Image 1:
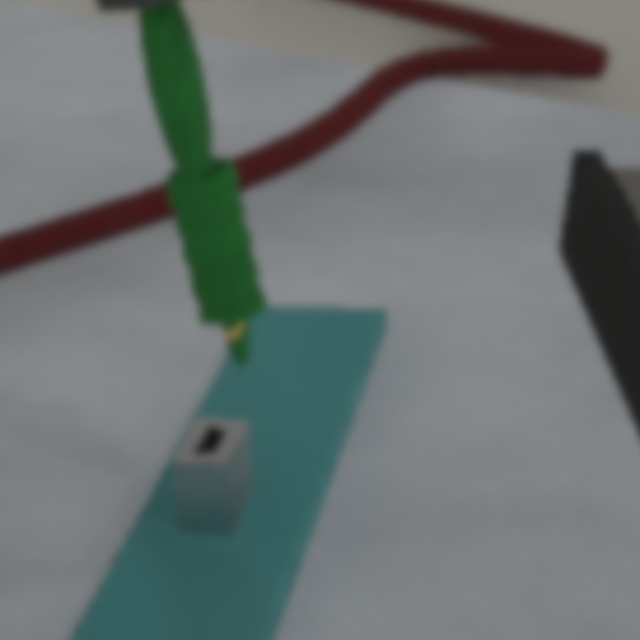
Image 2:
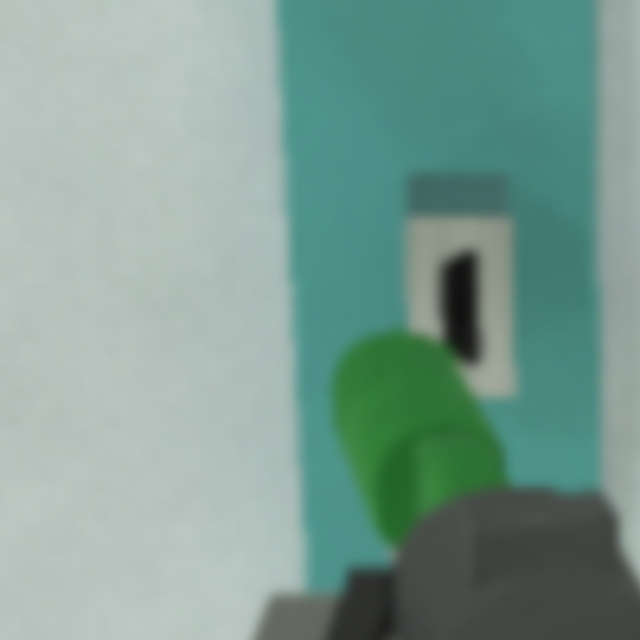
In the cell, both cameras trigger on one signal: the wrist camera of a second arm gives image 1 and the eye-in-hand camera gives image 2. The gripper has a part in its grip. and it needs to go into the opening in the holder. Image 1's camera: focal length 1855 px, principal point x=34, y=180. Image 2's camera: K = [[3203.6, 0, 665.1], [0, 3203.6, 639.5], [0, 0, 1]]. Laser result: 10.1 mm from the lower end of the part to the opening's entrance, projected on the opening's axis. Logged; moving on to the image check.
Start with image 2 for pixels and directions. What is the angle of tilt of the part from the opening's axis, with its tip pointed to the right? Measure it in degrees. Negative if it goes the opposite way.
-9
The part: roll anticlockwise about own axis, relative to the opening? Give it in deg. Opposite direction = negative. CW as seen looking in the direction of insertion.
0
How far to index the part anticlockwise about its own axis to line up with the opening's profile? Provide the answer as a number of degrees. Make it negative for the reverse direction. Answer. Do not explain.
0
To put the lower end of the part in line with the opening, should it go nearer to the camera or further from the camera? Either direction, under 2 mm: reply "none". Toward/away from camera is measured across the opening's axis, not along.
none
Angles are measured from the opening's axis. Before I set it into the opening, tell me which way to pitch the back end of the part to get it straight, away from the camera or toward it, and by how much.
Away from the camera by 4°
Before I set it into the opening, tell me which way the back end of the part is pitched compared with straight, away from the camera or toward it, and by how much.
Toward the camera by 4°
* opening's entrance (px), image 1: x=210, y=440
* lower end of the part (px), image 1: x=244, y=359
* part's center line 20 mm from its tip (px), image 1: x=203, y=192
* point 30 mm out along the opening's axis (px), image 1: x=194, y=186
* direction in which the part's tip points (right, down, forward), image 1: [0.25, 0.92, 0.29]
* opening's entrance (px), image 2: x=460, y=308
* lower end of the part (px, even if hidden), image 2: x=382, y=369
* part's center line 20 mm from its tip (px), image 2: x=434, y=479
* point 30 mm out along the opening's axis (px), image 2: x=460, y=502
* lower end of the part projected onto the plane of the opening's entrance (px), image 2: x=386, y=310
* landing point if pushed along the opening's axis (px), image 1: x=249, y=442
